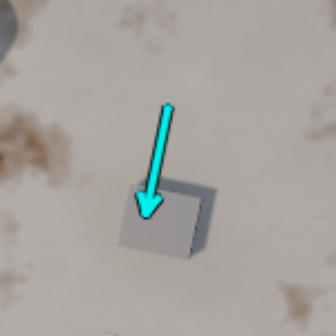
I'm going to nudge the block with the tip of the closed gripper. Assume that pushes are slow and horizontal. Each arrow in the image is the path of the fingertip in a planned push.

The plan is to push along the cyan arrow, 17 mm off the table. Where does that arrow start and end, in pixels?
From (167, 107) to (146, 213)

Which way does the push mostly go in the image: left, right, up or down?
down

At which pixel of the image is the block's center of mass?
(161, 221)

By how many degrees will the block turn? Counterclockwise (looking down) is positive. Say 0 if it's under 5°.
26
